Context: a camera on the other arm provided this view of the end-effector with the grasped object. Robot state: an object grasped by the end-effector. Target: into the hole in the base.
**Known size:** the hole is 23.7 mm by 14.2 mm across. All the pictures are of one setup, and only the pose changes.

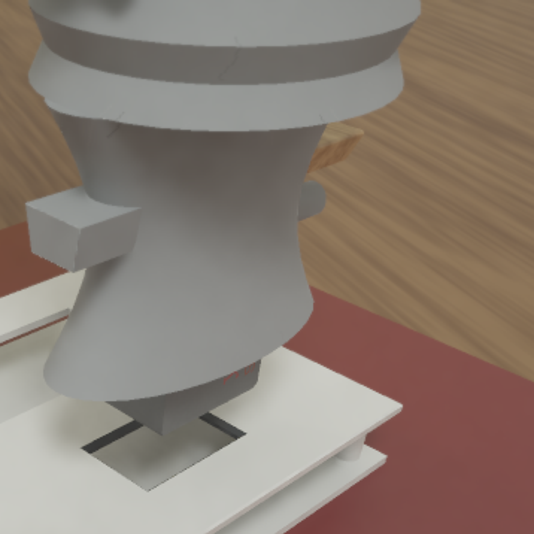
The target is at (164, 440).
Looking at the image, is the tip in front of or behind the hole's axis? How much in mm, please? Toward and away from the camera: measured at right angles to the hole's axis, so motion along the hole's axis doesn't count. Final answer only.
Behind, 1.3 mm
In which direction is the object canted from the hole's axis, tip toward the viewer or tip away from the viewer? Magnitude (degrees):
0°
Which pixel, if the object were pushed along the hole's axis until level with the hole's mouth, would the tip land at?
(174, 437)

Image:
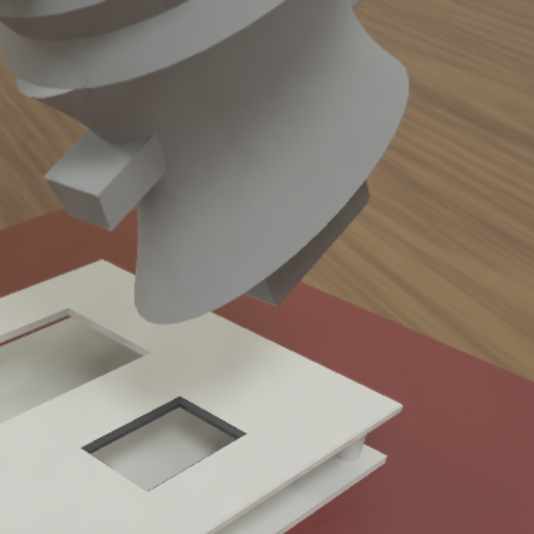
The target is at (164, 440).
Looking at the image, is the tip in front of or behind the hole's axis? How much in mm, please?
Behind, 11.8 mm
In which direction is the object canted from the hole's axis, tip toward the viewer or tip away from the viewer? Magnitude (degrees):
Away, 22°
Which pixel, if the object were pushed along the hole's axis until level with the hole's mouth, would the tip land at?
(256, 415)

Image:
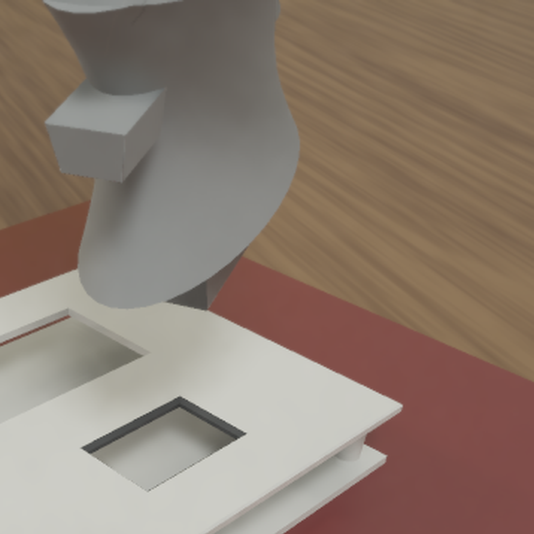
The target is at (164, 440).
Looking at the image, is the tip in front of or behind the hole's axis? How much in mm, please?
Behind, 9.7 mm
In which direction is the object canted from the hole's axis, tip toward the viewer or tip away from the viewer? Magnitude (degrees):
Away, 12°
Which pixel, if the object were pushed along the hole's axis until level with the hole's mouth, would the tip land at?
(176, 411)

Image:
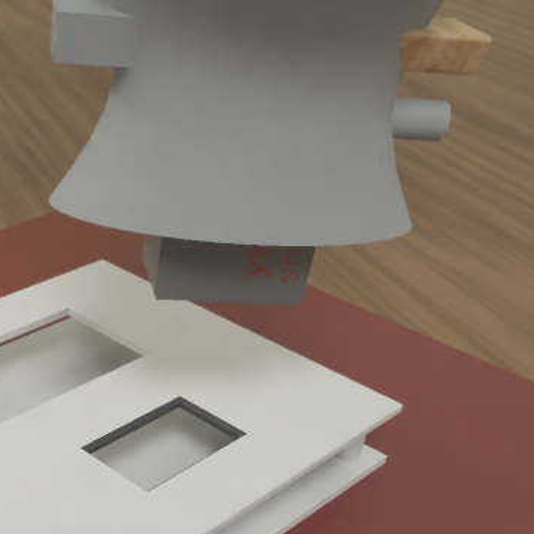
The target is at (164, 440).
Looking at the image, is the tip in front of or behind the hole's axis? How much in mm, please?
Behind, 7.5 mm
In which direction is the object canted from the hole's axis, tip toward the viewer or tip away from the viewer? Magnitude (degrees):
Toward, 3°
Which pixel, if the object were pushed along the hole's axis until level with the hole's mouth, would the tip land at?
(198, 420)

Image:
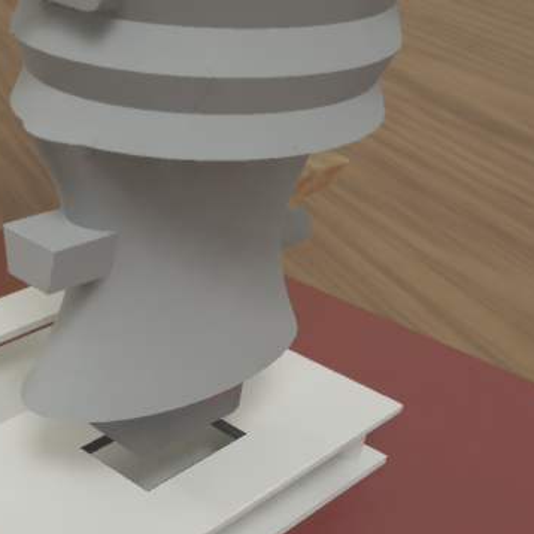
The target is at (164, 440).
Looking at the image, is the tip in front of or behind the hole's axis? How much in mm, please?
In front, 1.4 mm
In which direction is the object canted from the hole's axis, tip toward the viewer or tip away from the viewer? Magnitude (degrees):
Toward, 1°
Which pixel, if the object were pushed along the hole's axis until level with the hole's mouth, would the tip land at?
(157, 444)
